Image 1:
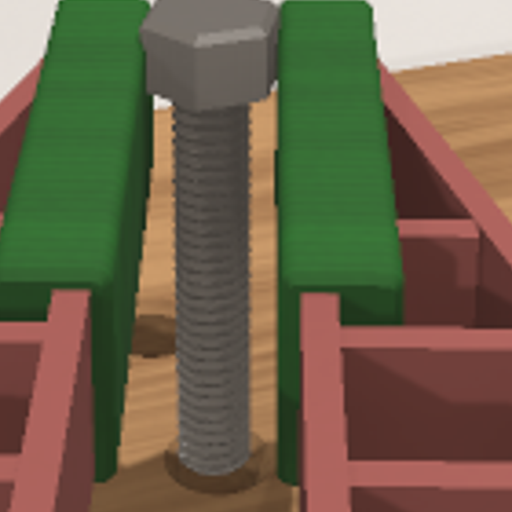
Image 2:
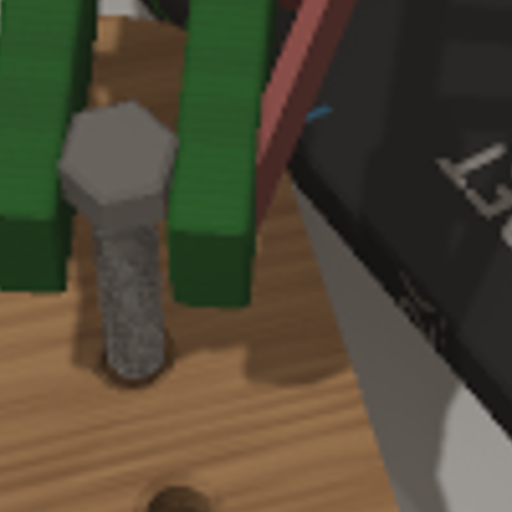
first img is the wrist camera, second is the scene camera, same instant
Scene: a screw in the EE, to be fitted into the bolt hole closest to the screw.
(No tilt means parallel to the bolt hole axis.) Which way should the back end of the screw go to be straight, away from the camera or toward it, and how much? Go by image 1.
Toward the camera, 4 degrees.
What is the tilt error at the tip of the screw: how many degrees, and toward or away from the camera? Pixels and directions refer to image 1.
4° toward the camera
